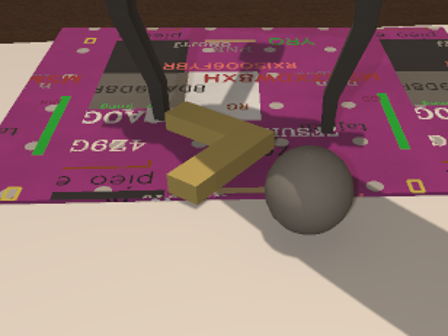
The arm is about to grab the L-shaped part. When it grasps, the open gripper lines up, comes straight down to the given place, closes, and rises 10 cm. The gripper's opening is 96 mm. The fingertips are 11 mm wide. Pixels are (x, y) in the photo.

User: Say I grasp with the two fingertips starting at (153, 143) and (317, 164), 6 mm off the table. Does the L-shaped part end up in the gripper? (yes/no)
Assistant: yes
